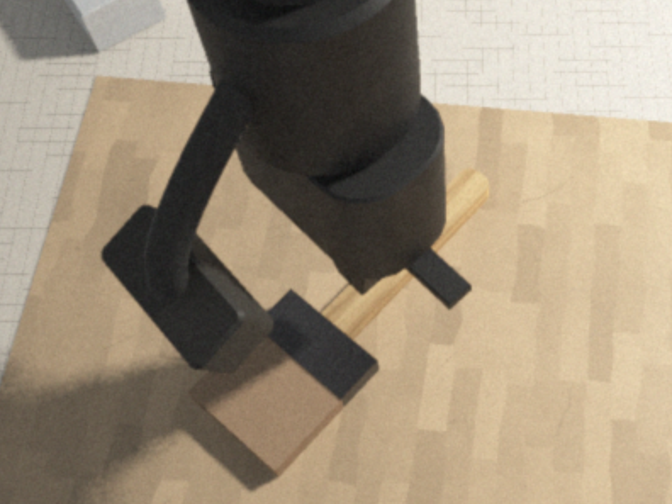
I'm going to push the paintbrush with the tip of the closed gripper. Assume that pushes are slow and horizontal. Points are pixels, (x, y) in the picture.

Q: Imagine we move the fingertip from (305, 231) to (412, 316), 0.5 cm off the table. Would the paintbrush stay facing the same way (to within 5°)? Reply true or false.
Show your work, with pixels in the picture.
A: In the picture, it goes mostly right.
The center of mass is at (332, 331).
The push's line passes above the center of mass.
Pushing right, above the center of mass, turns it clockwise.
Answer: false
